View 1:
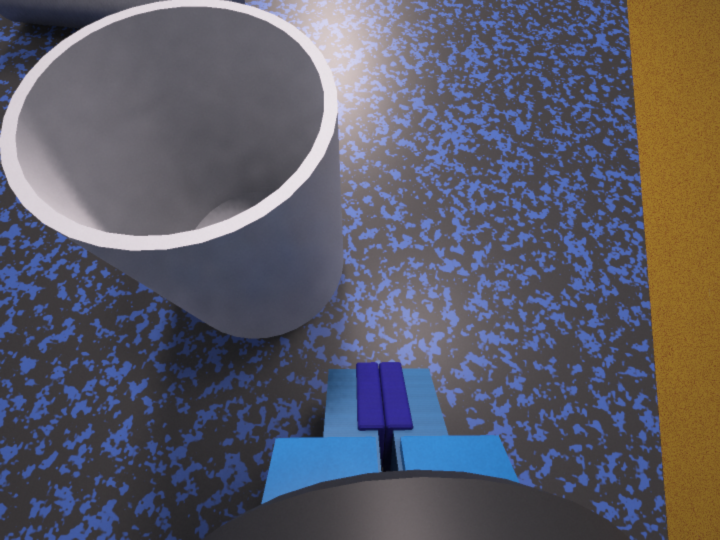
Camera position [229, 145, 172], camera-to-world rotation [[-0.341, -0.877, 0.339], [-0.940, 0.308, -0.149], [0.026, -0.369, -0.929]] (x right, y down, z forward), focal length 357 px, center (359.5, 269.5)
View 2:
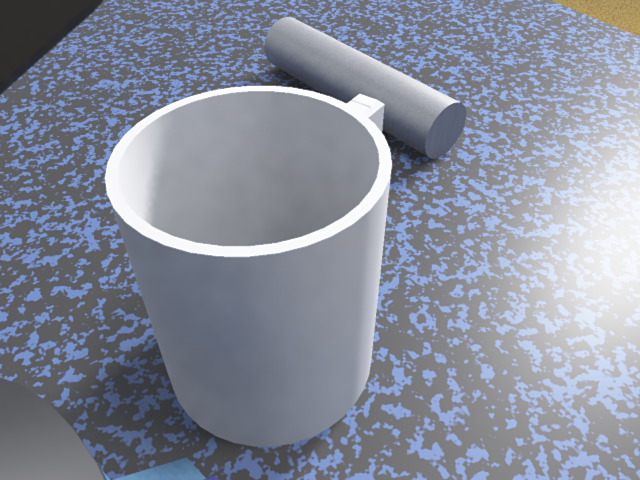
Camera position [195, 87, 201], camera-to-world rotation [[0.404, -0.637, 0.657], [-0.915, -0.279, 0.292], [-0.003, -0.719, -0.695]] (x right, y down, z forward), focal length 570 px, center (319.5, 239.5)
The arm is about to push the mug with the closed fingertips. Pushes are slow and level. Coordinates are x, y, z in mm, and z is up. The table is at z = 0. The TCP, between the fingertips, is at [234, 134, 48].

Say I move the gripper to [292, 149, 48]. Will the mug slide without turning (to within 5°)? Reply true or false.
true
